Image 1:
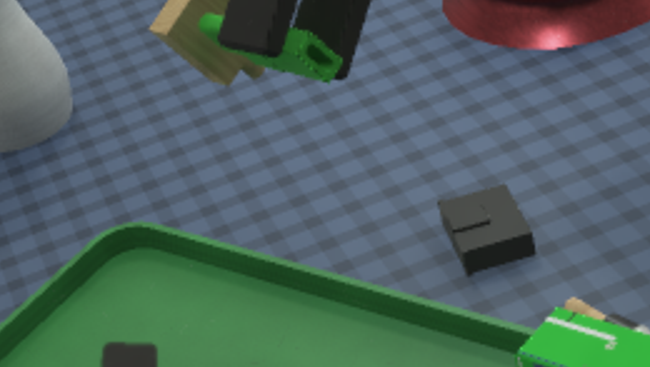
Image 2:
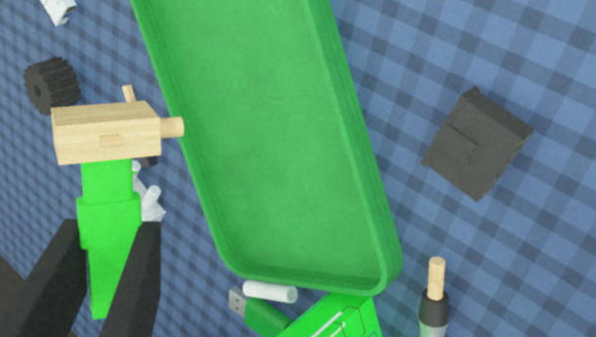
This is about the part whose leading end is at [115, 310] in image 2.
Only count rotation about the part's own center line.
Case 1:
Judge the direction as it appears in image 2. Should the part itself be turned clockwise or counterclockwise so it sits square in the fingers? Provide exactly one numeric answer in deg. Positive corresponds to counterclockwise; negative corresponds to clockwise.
-18
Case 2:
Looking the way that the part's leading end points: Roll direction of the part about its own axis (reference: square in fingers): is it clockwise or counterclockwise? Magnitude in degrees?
Counterclockwise, 18 deg
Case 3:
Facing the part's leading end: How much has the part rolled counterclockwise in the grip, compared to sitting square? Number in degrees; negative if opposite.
-18
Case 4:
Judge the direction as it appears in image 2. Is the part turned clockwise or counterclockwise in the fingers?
Counterclockwise
